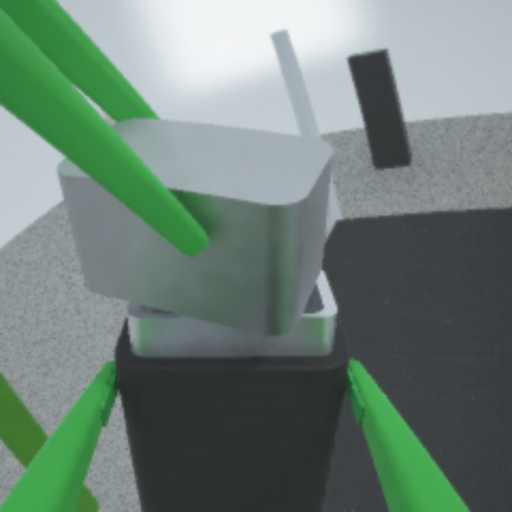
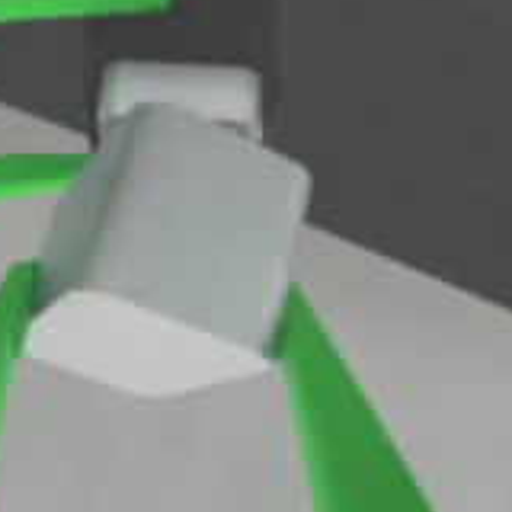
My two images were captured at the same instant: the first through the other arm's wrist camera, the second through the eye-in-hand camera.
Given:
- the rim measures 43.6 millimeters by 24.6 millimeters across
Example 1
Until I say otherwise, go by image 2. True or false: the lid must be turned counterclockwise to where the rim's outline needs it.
True
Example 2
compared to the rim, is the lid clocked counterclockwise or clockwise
clockwise
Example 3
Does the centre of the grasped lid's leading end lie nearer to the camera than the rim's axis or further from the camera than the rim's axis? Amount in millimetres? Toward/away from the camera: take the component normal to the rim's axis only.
6.3 mm nearer
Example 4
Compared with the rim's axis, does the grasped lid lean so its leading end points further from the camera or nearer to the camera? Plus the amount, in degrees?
1° further
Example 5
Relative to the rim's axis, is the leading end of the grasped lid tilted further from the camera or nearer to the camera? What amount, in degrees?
1° further
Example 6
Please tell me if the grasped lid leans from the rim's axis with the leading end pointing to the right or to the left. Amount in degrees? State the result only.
12° right
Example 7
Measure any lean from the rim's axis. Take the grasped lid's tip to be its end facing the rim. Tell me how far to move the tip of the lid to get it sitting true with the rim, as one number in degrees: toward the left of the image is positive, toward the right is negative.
12°
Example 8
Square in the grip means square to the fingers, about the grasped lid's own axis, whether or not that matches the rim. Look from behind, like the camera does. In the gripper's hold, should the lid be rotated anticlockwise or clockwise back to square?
It should be rotated anticlockwise by 22 degrees.
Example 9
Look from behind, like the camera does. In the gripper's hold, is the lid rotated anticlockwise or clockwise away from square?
It's rotated clockwise by 22 degrees.
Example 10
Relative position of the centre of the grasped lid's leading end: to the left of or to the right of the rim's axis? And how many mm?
0.6 mm left
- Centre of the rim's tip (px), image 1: (231, 289)
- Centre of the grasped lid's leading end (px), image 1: (202, 271)
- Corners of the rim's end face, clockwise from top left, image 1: (141, 267), (321, 266), (340, 317), (123, 318)
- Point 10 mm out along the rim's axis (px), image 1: (231, 246)
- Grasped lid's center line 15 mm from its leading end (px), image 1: (197, 211)
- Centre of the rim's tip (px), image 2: (176, 184)
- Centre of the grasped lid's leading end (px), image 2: (171, 191)
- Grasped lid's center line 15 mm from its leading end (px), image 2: (146, 275)
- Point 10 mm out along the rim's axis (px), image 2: (173, 238)
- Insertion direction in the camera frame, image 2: [0.06, -0.93, 0.36]
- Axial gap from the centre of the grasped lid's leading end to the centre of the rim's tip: 4.6 mm
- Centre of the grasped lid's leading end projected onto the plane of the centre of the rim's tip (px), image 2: (173, 166)
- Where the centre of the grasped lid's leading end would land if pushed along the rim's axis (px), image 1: (202, 290)
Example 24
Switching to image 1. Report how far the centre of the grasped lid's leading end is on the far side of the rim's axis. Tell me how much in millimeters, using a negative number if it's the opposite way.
-0.5
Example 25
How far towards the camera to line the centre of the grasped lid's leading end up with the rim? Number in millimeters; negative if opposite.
-0.5
